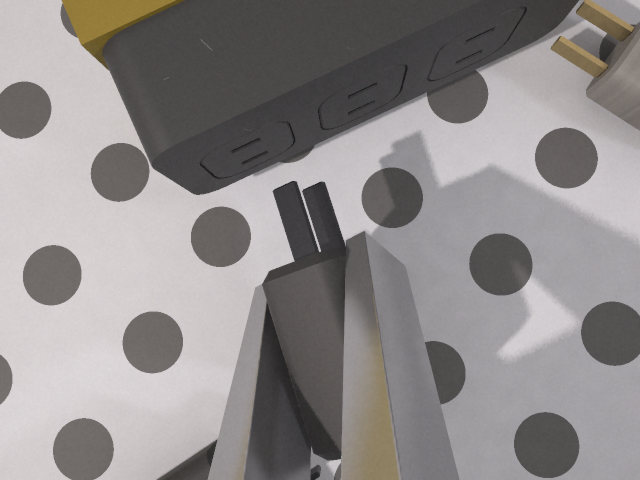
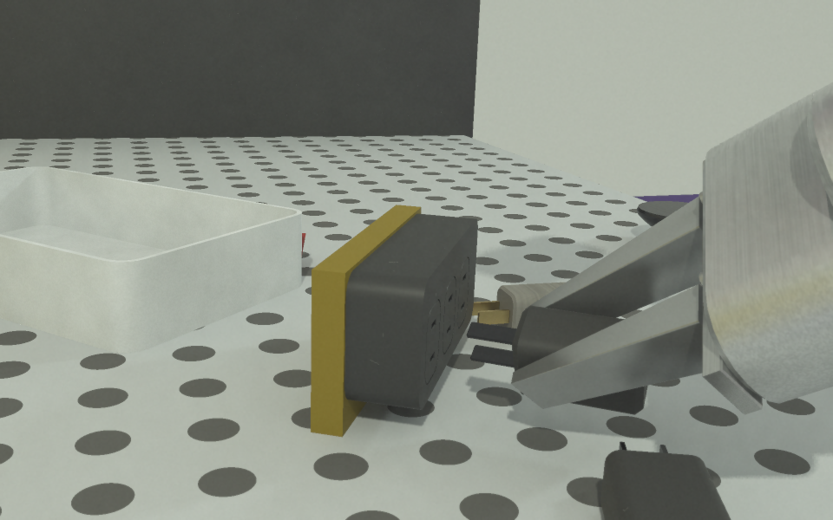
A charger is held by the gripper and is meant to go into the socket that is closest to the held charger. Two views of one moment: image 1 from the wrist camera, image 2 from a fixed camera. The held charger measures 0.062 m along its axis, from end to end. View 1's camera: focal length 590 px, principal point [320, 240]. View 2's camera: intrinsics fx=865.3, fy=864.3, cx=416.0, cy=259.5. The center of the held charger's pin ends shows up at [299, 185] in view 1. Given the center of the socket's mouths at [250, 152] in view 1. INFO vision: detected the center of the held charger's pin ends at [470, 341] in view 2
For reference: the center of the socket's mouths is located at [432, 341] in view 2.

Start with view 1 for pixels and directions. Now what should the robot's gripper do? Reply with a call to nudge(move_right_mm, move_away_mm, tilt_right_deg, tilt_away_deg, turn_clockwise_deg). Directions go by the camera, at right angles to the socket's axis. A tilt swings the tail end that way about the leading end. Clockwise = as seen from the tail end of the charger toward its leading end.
nudge(-7.3, -0.7, 7, 0, 30)
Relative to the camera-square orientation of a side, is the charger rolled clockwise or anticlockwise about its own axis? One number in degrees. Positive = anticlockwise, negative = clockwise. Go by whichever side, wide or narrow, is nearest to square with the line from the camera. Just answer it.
32
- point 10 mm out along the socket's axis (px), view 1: [267, 188]
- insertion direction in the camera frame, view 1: [-0.42, -0.90, 0.10]
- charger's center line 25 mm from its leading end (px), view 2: [539, 352]
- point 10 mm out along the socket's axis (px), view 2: [460, 345]
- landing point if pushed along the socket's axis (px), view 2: [437, 337]
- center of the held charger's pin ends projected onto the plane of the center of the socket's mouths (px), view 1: [278, 140]
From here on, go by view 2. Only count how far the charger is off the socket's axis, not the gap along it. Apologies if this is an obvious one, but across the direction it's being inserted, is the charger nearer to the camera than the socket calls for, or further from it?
further
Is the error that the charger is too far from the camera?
Yes
